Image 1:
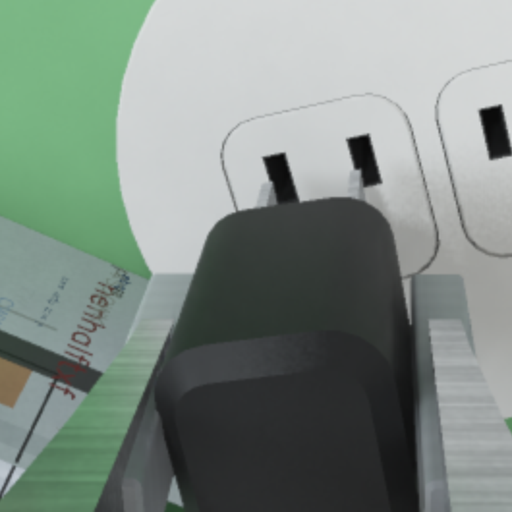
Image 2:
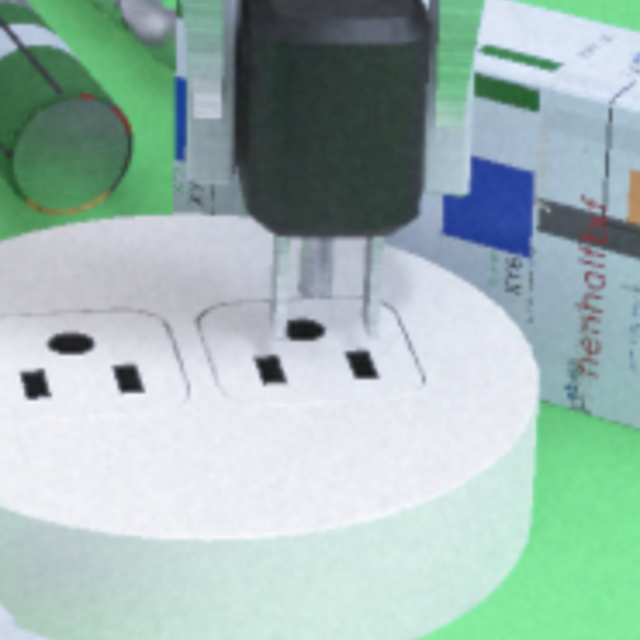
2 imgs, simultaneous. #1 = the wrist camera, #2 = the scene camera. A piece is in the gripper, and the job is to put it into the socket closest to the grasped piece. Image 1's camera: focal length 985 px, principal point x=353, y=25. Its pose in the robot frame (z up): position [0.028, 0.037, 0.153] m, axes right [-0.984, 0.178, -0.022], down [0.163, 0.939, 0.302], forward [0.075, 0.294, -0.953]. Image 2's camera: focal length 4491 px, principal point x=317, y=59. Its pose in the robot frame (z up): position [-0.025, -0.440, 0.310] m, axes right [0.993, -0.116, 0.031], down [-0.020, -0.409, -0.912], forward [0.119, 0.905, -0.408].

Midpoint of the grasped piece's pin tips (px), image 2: x=319, y=313
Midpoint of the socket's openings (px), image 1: x=331, y=200
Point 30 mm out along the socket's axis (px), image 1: x=320, y=318
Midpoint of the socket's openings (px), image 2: x=309, y=349
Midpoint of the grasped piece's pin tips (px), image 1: x=321, y=226
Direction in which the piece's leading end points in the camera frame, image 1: [0.04, -0.31, 0.95]
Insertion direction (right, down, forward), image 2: [-0.03, 0.91, 0.41]
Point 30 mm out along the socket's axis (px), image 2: x=316, y=152
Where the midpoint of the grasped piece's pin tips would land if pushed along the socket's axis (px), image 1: x=323, y=210

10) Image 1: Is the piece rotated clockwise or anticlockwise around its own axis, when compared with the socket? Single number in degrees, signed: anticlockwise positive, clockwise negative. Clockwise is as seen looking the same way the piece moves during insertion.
-4

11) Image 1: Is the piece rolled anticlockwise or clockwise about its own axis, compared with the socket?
Clockwise
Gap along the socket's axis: 5 mm
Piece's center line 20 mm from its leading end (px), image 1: x=310, y=306

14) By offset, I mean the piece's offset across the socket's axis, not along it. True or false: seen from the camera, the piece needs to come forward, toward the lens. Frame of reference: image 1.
True

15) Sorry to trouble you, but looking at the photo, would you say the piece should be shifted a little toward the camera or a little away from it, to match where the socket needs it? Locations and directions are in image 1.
toward
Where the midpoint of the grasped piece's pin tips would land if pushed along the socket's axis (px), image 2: x=318, y=345
